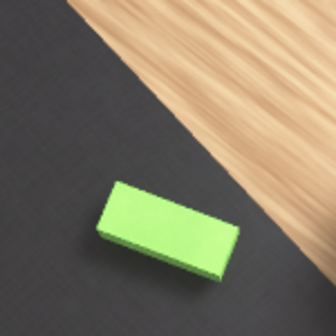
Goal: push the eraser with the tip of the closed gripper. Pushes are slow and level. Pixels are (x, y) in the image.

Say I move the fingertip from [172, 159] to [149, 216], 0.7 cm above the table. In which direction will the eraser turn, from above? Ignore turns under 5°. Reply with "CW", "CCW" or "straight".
CCW
